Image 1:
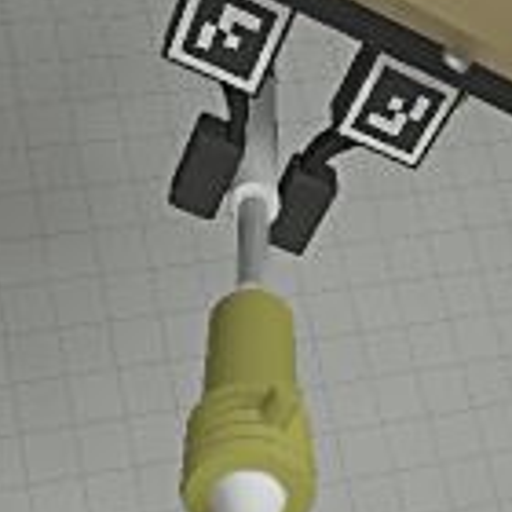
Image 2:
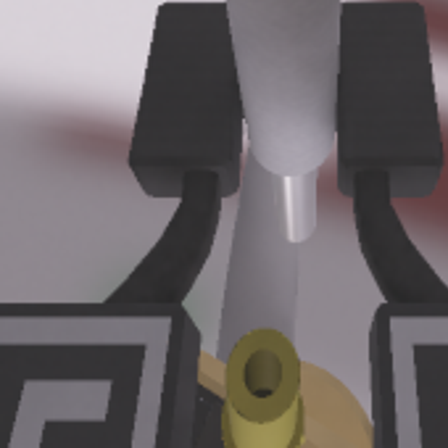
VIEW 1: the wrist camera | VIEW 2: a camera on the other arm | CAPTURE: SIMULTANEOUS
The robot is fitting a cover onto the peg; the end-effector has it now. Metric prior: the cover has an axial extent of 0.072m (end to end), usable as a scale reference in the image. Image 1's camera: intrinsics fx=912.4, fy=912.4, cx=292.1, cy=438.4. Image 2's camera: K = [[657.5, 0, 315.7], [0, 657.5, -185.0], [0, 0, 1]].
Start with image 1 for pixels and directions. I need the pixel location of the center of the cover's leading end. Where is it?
(251,325)

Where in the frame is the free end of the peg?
(252,296)

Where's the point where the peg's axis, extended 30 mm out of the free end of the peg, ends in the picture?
(250,426)

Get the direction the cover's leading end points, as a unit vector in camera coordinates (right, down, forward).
[-0.02, -0.61, 0.79]

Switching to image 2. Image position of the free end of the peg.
(296,219)

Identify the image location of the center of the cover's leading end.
(263,372)

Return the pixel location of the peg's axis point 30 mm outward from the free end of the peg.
(300,281)

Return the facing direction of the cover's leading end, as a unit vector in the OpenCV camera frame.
[0.05, -0.81, -0.58]

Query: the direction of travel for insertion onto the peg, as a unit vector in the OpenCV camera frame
[0.00, -0.75, -0.66]

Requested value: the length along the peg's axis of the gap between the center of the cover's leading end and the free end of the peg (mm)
25.2

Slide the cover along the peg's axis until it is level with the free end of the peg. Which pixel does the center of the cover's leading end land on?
(251,333)

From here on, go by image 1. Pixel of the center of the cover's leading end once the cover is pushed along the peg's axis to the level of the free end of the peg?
(253,222)

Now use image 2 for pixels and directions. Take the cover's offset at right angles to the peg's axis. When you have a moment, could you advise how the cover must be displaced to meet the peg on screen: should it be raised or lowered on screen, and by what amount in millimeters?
Raised, 12.2 mm

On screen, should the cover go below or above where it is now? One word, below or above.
above

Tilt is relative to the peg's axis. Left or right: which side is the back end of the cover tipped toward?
Left

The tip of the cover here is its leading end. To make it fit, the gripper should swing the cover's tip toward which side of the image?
Left

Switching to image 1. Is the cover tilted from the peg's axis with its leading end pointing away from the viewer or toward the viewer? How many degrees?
6.2° away

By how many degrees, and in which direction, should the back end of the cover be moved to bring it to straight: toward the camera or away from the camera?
6.2°, away from the camera

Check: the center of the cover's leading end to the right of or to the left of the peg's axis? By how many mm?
0.0 mm
